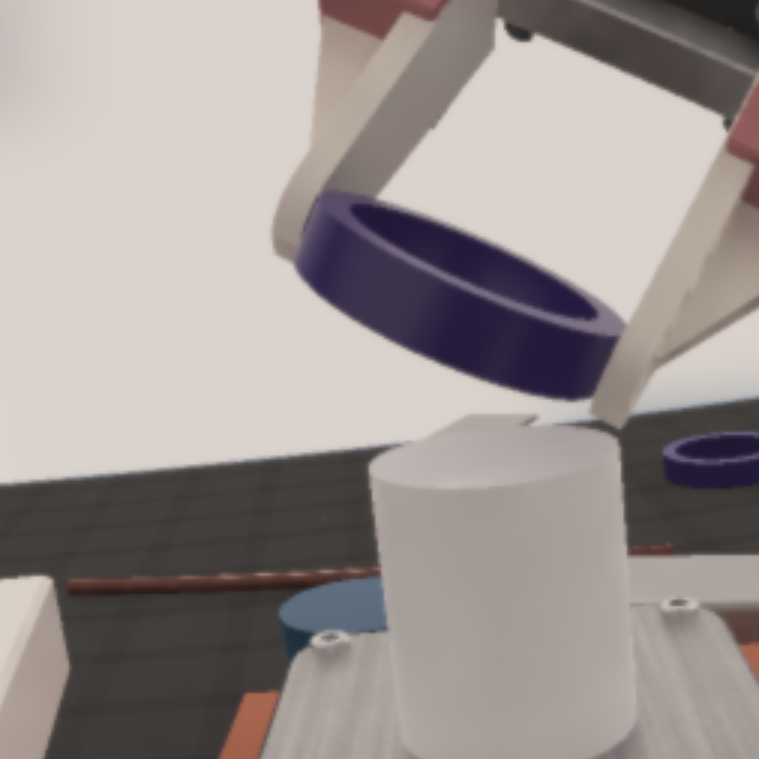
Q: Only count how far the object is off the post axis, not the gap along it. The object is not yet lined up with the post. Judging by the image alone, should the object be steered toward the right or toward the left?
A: Toward the right

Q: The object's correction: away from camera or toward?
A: Toward the camera.

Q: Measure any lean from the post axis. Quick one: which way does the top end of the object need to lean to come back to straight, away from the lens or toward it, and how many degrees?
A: Away from the lens, 7°

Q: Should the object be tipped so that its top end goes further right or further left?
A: left

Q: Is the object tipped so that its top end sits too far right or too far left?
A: right

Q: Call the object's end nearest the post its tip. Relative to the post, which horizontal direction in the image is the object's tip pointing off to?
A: Left
